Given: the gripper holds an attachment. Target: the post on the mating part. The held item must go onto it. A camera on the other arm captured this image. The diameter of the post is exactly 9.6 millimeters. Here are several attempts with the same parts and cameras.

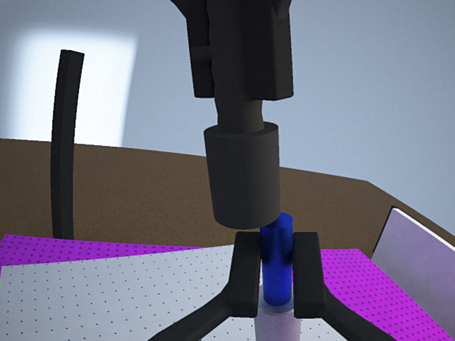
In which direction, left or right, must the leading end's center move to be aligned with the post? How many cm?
0.81 cm right

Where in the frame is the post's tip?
(276, 219)

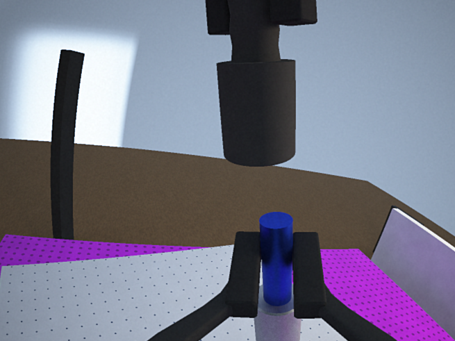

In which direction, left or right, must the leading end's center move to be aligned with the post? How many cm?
0.38 cm right

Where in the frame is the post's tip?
(276, 219)

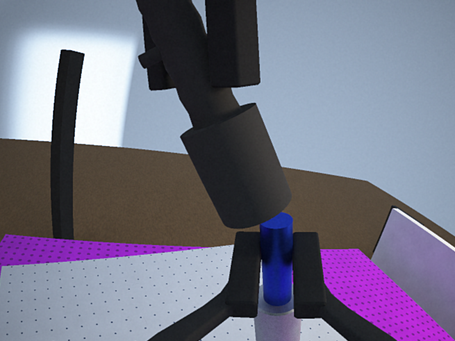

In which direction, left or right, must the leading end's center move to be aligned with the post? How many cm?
0.50 cm right

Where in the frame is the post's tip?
(276, 219)

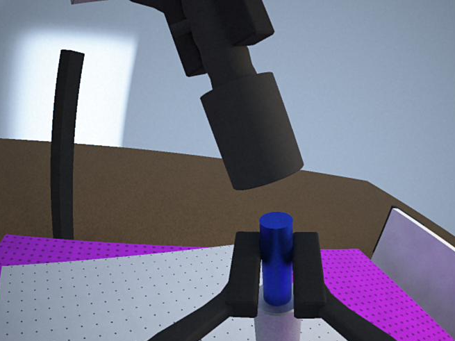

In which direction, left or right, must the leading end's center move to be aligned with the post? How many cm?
0.16 cm right

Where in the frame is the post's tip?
(276, 219)
